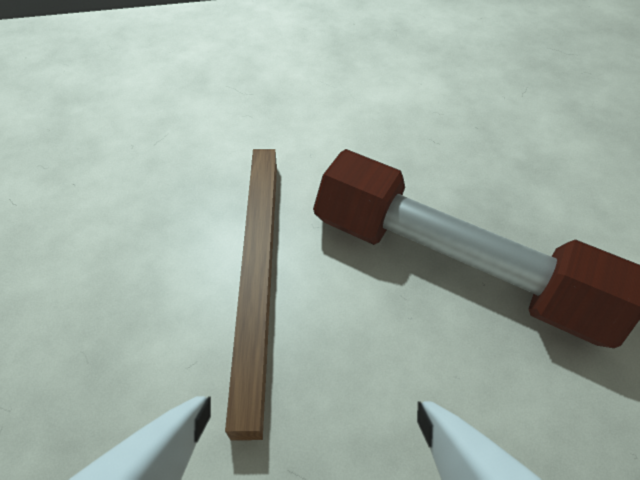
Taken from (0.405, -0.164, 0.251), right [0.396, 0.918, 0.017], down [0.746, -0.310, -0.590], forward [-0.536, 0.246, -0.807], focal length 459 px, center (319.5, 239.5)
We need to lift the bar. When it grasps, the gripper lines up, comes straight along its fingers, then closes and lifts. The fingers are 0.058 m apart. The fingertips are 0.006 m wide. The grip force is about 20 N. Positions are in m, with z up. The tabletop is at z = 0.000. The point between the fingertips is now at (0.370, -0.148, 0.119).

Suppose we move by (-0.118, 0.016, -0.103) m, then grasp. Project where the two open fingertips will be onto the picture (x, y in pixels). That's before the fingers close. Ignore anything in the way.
(214, 263) and (309, 265)

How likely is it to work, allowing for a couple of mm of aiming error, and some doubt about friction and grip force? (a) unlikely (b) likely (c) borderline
c
